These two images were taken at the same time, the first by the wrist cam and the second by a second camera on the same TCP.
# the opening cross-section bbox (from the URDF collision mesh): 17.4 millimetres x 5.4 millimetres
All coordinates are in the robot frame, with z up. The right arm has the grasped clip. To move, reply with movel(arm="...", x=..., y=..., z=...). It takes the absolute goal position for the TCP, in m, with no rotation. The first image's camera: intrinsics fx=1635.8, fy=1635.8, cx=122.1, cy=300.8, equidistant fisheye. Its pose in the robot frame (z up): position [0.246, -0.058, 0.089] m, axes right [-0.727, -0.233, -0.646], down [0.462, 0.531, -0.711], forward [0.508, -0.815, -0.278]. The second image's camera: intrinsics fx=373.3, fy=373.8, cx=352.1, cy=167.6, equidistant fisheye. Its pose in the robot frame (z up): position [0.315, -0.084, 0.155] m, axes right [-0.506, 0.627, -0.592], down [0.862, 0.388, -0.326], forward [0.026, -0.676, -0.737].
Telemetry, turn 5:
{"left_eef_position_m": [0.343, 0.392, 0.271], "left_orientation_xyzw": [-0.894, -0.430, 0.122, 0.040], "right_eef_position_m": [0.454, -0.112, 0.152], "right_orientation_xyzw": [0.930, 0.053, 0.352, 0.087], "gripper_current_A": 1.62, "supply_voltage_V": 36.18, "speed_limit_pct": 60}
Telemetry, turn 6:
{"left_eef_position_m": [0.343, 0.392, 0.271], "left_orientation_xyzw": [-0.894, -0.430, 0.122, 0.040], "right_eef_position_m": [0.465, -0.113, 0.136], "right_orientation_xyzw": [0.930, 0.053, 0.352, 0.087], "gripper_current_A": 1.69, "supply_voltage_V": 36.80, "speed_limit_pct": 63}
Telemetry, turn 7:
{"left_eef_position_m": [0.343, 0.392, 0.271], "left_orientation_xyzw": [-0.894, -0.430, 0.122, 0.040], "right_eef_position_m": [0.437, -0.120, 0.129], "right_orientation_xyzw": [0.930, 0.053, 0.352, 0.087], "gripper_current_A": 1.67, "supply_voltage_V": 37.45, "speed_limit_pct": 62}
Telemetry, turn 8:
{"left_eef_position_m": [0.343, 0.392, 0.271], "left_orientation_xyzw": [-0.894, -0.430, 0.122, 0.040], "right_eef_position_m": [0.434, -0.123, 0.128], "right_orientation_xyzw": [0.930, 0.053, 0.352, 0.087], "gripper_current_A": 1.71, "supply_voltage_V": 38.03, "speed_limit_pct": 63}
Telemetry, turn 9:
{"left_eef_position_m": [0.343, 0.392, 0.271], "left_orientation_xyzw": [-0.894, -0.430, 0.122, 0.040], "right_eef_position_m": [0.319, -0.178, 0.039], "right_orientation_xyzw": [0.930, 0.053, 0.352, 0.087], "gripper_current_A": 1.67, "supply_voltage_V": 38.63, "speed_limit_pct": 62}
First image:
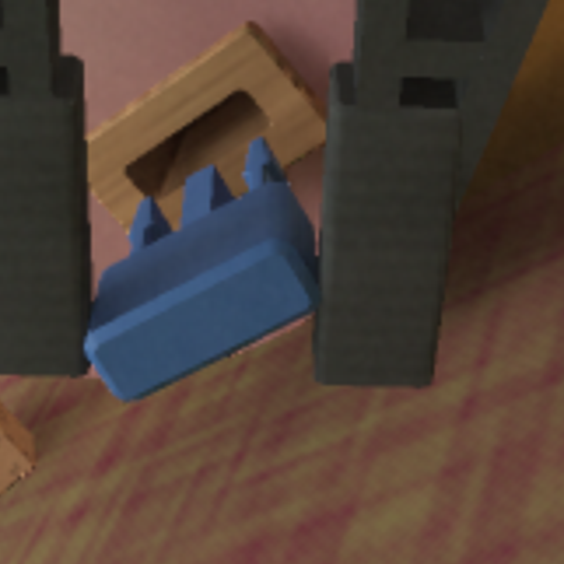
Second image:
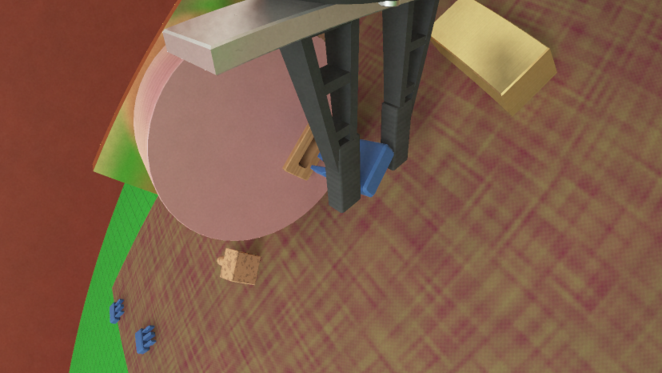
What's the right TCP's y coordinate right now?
-0.178
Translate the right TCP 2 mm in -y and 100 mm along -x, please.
movel(arm="right", x=0.219, y=-0.180, z=0.039)
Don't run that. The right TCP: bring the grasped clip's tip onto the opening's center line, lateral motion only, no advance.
movel(arm="right", x=0.319, y=-0.178, z=0.043)
